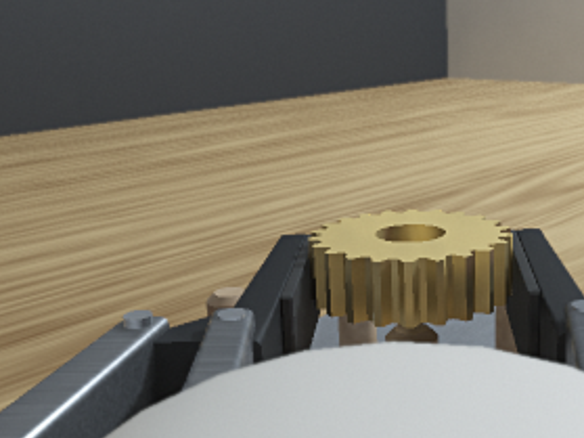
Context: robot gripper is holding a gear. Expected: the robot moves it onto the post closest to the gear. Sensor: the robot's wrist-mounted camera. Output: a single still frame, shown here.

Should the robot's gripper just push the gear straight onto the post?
Yes. It's lined up and straight, so guide it straight on.
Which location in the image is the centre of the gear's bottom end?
(411, 292)
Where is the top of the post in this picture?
(411, 327)
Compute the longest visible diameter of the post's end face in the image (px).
35 px
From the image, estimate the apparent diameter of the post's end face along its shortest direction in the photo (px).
12 px
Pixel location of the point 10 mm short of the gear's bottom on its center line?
(410, 246)
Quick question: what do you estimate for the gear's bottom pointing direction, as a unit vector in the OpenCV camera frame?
[0.02, 0.98, 0.20]
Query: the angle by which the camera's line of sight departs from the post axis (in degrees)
69 degrees
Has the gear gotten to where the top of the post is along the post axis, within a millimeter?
No
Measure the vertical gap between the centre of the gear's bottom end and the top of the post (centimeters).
0.80 cm
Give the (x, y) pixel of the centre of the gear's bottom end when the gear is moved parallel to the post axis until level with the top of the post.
(412, 327)
